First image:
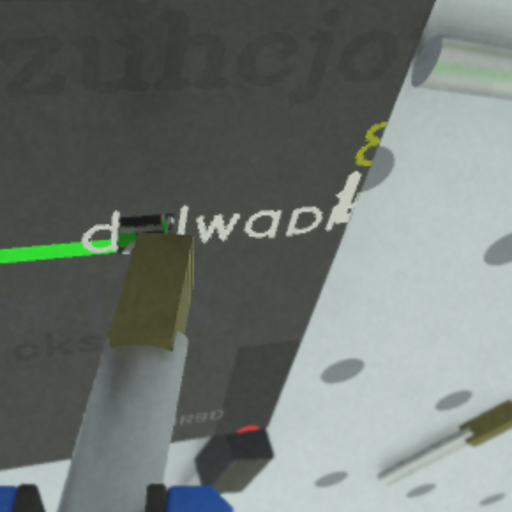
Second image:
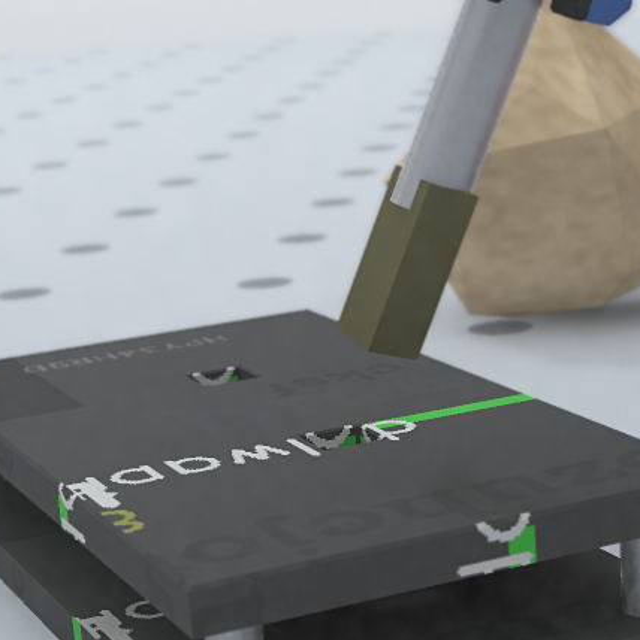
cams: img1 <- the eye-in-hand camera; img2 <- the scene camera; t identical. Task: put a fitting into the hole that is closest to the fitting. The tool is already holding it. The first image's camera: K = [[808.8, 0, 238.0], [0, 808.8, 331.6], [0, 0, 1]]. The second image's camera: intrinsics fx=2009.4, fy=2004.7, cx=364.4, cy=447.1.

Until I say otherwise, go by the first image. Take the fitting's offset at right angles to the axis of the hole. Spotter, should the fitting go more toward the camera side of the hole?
No
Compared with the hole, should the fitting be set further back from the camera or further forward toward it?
Further back
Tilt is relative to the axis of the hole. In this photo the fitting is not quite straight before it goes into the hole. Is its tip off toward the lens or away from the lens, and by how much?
Away from the lens, 16°
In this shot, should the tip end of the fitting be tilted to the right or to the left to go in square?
It should be tilted to the left.
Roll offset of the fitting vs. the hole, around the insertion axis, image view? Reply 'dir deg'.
ccw 8
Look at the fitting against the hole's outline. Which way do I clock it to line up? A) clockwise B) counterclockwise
A
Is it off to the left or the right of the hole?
right
